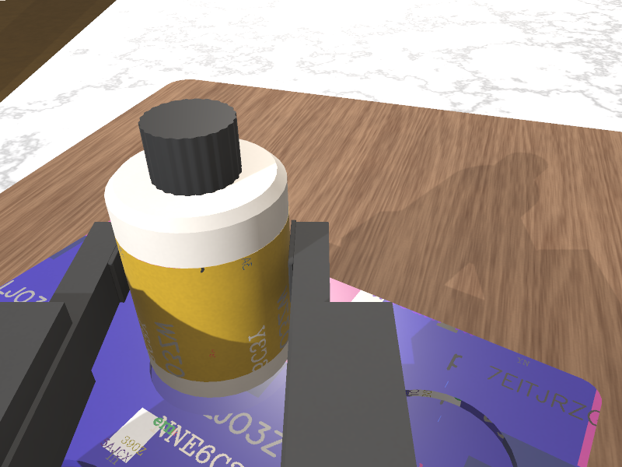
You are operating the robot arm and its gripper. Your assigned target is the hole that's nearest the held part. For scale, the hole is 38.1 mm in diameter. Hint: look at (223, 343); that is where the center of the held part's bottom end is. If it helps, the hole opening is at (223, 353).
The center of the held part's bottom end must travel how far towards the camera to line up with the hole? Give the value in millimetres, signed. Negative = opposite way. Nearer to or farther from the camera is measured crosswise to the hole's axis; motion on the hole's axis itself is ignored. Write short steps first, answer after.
Bottom at (223, 343), hole at (223, 353)
Gap along the axis ≈ 3.8 mm
Pushed straight in, it lands at (225, 352)
Its miss has a component of 0.5 px away from the camera
Scale that way ≈ 2.83 px/mm
Offset = 0.5 / 2.83 = 0.2 mm
Final answer: 0.2

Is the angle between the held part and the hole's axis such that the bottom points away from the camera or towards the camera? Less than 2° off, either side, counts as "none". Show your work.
If it were straight, the held part would be seen about 44° from end-on
It's seen about 43° from end-on
Its rear end leans 44 - 43 = 1° towards the camera, so its bottom points away from the camera
Final answer: none
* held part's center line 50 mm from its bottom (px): (197, 176)
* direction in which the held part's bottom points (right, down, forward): [0.00, 0.81, 0.59]
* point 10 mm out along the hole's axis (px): (219, 326)
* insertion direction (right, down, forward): [0.00, 0.81, 0.58]
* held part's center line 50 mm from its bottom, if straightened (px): (198, 175)
